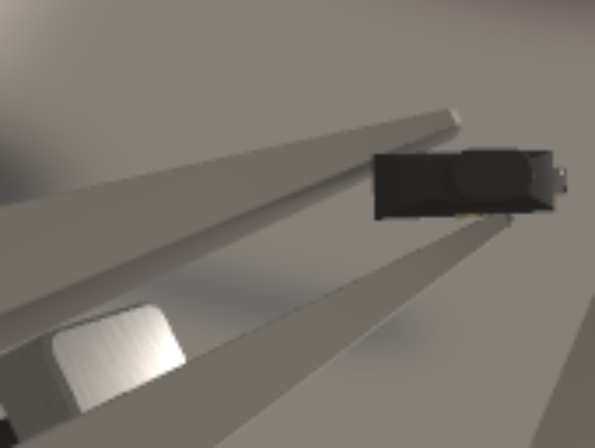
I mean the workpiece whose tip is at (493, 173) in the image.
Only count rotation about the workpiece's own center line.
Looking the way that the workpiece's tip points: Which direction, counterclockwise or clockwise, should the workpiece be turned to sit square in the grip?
Clockwise
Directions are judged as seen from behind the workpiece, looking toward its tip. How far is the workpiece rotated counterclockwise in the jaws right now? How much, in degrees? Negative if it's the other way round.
24
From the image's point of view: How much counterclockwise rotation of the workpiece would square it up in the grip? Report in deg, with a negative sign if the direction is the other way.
24
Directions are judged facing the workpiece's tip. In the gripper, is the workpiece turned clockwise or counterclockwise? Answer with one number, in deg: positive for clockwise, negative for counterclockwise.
24
